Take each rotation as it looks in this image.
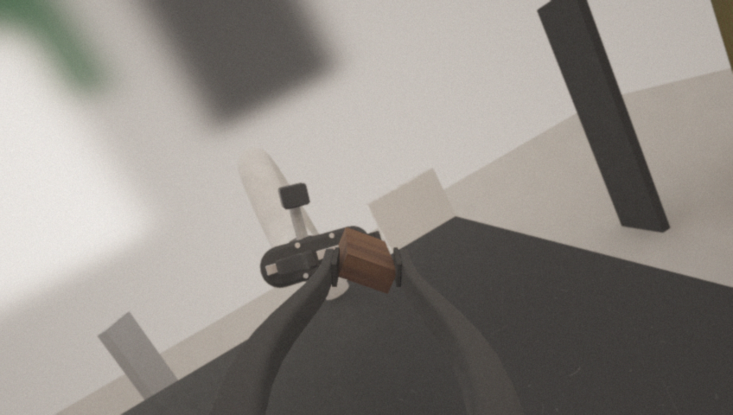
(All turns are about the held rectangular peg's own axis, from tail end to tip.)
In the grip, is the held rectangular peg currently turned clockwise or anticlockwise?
clockwise

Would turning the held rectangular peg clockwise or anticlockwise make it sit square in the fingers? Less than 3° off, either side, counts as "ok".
anticlockwise
